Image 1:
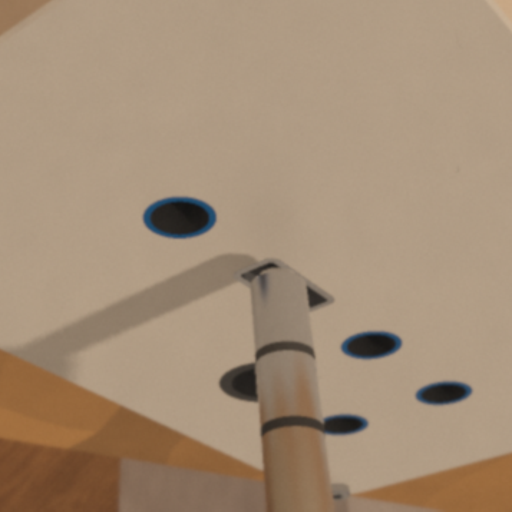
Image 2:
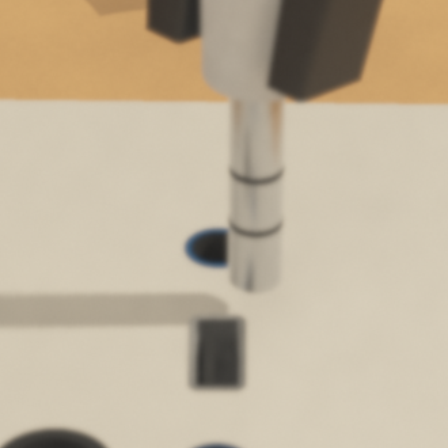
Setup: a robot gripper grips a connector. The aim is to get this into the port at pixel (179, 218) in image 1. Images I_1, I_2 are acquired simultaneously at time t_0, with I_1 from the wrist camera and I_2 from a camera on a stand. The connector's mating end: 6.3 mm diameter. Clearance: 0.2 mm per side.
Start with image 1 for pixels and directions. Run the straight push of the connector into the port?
No. Move the connector 10.7 mm left and 7.0 mm to the near side. Then slide it straight in.
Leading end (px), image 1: [277, 277]
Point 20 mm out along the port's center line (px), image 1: [180, 398]
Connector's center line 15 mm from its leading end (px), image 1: [290, 413]
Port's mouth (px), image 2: [218, 248]
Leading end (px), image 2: [255, 282]
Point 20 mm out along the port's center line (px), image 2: [218, 113]
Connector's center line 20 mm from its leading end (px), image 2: [256, 144]
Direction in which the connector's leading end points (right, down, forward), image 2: [-0.07, 0.79, 0.60]
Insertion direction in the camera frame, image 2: [-0.07, 0.79, 0.60]
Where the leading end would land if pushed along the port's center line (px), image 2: [255, 308]
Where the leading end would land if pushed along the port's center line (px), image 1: [274, 248]
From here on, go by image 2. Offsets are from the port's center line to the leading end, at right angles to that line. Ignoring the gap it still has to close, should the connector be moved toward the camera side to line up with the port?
No
